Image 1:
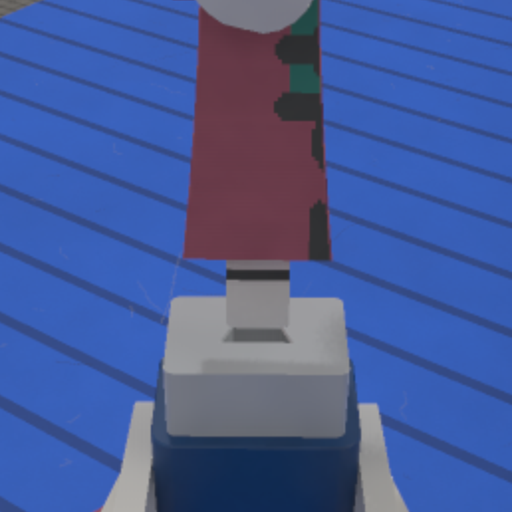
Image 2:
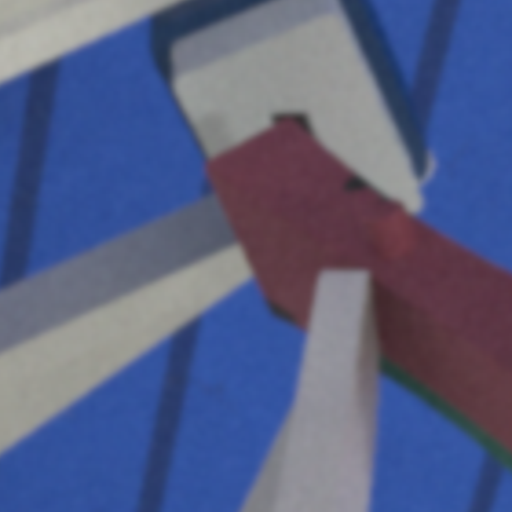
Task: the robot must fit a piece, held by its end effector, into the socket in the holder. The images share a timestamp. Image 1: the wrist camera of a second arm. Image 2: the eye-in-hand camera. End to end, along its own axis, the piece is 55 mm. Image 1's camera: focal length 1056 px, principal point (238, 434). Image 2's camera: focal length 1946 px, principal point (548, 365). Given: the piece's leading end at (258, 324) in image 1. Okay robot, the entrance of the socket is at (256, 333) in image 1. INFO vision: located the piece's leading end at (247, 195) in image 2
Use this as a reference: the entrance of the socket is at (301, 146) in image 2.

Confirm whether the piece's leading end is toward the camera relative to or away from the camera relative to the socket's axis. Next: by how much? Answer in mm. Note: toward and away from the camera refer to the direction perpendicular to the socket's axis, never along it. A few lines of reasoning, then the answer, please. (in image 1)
Image 1: tip at (258, 324), socket at (256, 333)
Image 2: tip at (247, 195), socket at (301, 146)
Let g be the gap along the axis, d the offset away from image 1's camera, and s the offset to the right in image 1
s ≈ 0.1 mm
In image 1 it looks 0.8 mm out along the axis: 0.83 g + 0.56 d = 0.8
In image 2 it looks -4.2 mm across the axis (right is positive): 0.97 d + 0.24 s = -4.2
Solving: g = 3.9 mm, d = -4.4 mm
=> 4.4 mm toward

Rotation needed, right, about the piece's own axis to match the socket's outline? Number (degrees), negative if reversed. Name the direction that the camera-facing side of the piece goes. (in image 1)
+3

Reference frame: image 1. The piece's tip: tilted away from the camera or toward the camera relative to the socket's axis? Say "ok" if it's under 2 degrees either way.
toward
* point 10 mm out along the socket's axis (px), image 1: (257, 236)
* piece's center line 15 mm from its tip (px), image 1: (259, 142)
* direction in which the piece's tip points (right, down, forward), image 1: [0.00, 0.95, 0.32]
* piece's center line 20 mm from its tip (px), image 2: (372, 278)
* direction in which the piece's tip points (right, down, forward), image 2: [-0.50, -0.32, 0.80]
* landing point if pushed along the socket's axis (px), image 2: (245, 172)
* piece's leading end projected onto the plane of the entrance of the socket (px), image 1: (257, 362)

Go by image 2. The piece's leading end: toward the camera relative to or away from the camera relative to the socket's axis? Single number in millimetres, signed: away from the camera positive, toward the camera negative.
+1.4

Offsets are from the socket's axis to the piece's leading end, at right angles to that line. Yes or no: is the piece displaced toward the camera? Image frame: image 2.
No

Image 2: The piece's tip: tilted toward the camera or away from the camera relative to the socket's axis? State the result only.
away

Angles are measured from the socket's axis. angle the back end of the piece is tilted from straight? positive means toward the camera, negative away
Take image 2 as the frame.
+6°
